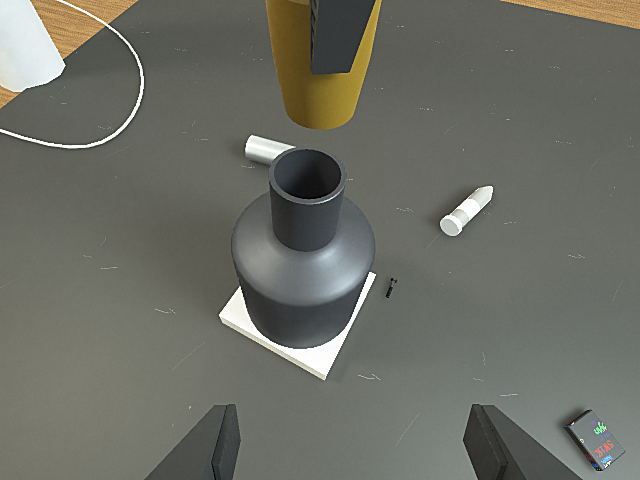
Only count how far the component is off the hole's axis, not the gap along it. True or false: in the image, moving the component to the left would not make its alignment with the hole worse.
True
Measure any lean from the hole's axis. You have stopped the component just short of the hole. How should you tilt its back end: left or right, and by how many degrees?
Right, 2°
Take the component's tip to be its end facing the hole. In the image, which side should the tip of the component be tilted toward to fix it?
Left
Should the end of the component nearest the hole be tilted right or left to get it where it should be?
left
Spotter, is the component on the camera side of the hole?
Yes
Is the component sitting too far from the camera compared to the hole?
No
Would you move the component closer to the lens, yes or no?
No
